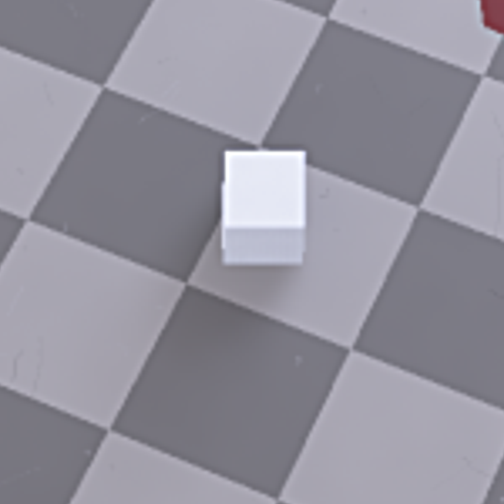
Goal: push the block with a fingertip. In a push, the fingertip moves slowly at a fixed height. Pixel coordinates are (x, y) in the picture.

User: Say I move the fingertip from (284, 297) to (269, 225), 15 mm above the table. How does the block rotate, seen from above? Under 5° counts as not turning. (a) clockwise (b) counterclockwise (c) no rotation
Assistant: c
